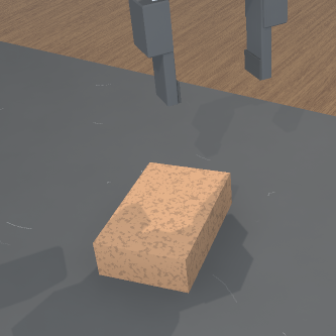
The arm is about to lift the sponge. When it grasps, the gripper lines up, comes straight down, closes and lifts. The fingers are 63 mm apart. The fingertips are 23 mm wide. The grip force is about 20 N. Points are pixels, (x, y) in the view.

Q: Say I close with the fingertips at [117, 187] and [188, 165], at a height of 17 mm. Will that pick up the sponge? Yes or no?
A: No
